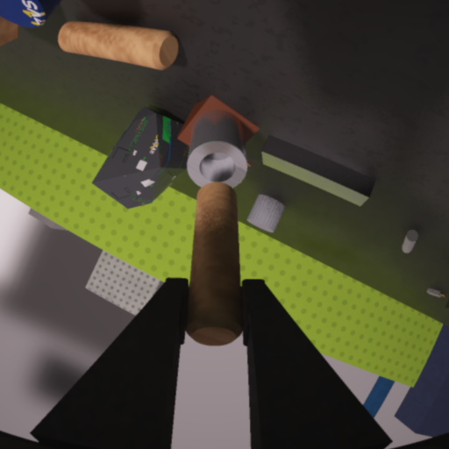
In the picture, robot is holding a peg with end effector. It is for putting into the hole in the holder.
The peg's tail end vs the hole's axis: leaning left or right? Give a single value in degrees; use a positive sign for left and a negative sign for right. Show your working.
Tip at (217, 195)
50 mm back along its center line: (215, 290)
If it were straight, that would be at (215, 290)
The difference has a component of 0.2 px left
At about 3.0 px/mm, that's 0.2 / 3.0 = 0.1 mm
Its tail end leans asin(0.1 / 50) = 0° that way
=> 0
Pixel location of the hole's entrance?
(217, 167)
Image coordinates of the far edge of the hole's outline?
(217, 182)
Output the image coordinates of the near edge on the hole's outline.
(217, 152)
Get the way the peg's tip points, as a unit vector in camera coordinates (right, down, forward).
[0.03, -0.67, 0.74]
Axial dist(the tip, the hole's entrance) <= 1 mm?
No
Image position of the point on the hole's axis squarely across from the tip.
(217, 195)
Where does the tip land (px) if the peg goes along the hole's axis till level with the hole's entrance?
(217, 167)
